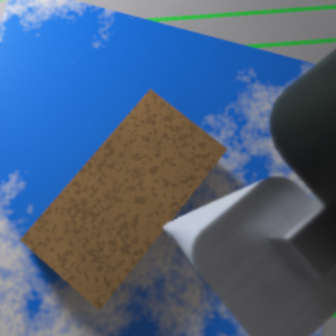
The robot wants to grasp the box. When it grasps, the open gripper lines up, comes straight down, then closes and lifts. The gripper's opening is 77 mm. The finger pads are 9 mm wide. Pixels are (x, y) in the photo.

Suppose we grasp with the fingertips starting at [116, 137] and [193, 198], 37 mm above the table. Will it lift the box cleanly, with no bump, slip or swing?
No.
